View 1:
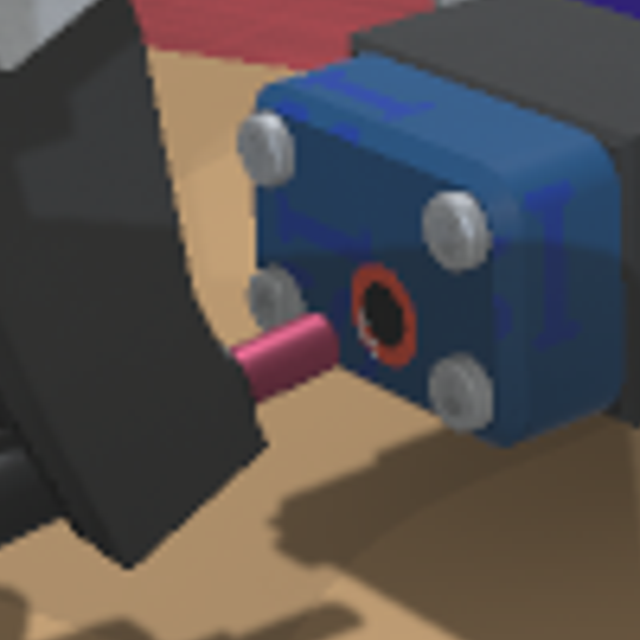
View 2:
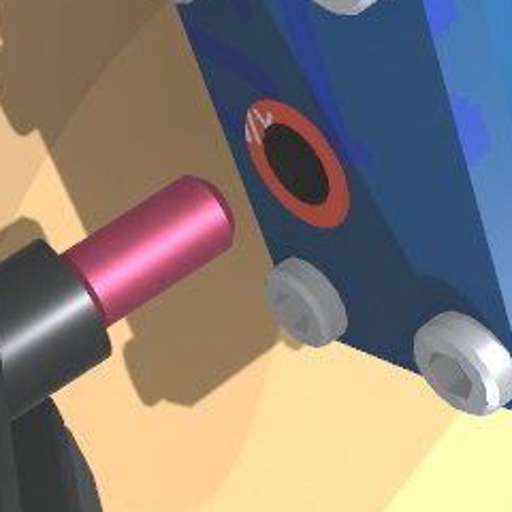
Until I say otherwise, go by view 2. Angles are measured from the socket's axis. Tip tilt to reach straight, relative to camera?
4° away from the camera.
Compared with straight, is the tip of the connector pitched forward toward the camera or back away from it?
The tip is pitched forward toward the camera.
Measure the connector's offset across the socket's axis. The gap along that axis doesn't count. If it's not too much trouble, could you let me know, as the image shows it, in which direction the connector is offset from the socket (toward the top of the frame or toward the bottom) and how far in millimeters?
Toward the top of the frame, 1 mm
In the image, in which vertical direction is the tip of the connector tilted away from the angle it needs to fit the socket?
Down
